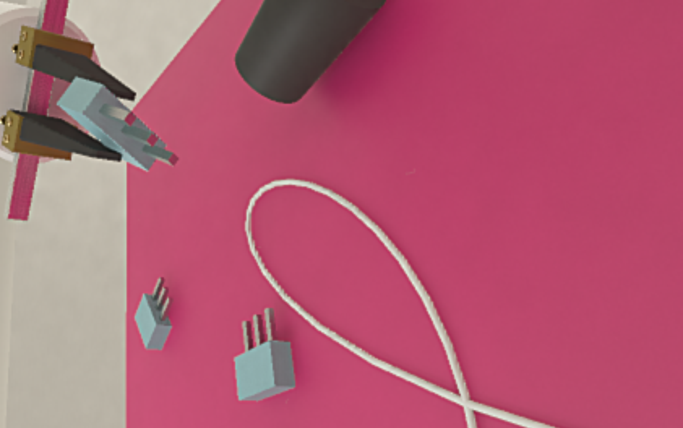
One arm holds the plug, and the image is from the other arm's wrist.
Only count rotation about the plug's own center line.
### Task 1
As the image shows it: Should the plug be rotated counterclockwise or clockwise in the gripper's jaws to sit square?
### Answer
Counterclockwise
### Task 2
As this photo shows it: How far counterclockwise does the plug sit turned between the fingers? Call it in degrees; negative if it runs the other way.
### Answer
-28
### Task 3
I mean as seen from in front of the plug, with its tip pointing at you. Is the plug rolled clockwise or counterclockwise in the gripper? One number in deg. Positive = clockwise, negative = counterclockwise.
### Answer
28
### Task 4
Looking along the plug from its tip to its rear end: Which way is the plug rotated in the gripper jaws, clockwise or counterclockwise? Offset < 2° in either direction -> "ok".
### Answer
Clockwise
